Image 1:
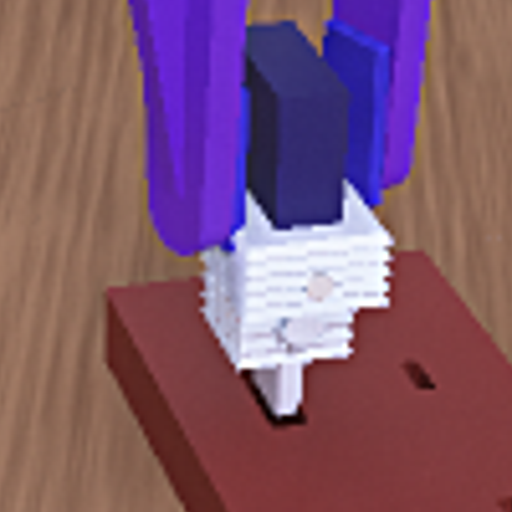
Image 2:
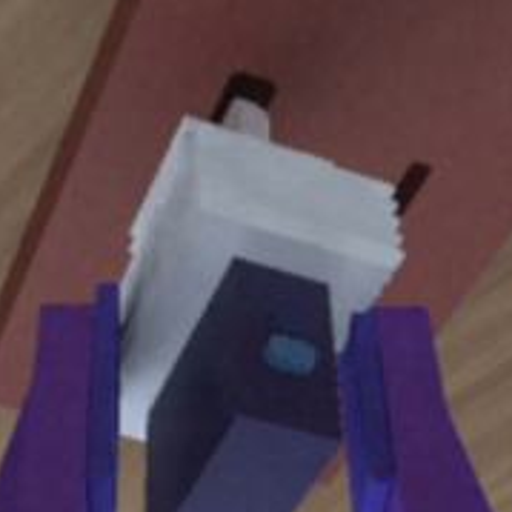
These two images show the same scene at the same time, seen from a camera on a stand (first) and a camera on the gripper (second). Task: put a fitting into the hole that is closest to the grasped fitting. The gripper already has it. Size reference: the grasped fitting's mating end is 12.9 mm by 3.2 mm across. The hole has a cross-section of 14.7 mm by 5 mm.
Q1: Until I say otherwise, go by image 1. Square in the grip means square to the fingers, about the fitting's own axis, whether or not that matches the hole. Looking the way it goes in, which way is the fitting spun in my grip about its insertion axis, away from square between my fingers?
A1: Clockwise

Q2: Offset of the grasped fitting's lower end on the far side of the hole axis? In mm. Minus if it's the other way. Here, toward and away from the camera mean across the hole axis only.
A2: -0.3

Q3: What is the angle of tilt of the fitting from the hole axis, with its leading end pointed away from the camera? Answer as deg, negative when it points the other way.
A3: 0

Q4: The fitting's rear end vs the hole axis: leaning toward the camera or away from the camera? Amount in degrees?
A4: 0°

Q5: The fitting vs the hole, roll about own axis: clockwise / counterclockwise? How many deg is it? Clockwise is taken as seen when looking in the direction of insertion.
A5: 0°

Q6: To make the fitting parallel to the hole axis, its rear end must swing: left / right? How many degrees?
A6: 0°
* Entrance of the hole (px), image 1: (273, 396)
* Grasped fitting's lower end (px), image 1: (273, 396)
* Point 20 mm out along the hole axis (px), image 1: (278, 262)
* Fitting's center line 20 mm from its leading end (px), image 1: (278, 262)
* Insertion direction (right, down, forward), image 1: [-0.09, 0.83, 0.54]
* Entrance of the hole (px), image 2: (229, 133)
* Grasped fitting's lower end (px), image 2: (227, 136)
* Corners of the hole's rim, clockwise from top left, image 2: (233, 68), (280, 84), (224, 192), (180, 178)
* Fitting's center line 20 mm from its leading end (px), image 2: (231, 270)
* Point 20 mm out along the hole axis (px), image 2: (233, 266)
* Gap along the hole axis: 0.2 mm
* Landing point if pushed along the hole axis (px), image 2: (227, 135)
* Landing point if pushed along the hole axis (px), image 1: (273, 397)
